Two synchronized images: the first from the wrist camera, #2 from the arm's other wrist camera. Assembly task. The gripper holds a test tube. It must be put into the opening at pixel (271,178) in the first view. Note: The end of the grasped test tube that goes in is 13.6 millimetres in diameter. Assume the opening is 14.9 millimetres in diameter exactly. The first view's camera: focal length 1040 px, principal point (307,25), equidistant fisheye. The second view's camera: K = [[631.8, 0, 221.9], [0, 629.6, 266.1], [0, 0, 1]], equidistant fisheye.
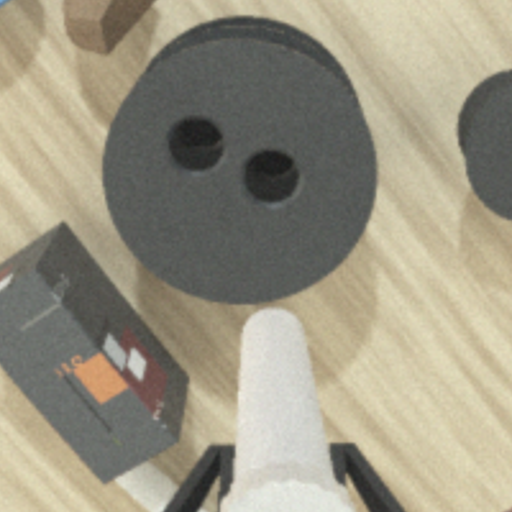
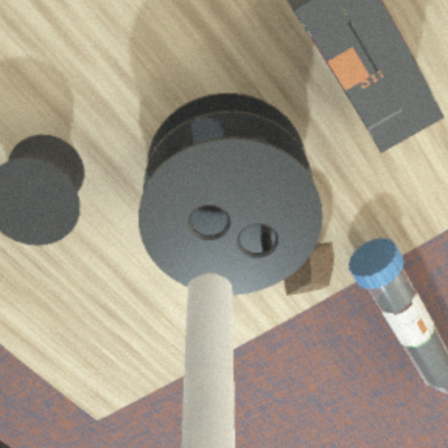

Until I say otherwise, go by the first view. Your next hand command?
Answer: Swing the test tube's tail end 12 degrees away from the camera, pivoting on its tip. Move the test tube 1 mm left and 17 mm toward the camera. Then guide it straight in.
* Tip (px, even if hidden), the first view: (273,337)
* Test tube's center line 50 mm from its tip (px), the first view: (278,404)
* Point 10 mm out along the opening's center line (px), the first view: (271,189)
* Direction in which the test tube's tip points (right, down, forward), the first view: [-0.05, 0.07, 1.00]
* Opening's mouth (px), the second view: (209,222)
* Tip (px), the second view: (209,286)
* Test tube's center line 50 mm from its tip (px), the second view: (208,433)
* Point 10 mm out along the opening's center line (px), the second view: (209,236)
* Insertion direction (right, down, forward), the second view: [-0.03, -0.59, 0.81]
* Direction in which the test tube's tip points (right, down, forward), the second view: [0.00, -0.74, 0.67]
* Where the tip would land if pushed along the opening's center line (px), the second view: (208,185)
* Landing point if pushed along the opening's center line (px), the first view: (273,238)
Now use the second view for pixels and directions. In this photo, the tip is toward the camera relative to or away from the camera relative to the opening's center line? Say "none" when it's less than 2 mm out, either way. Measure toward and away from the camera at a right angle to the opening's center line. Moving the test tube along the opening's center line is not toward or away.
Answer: Toward
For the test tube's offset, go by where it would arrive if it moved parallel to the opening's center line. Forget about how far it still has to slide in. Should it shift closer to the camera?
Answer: No
